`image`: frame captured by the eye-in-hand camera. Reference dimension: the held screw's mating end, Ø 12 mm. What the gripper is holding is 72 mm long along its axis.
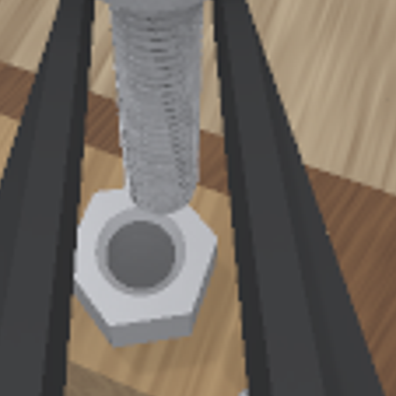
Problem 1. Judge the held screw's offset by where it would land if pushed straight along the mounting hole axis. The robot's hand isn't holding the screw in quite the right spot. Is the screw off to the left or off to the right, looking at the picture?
It's off to the right.
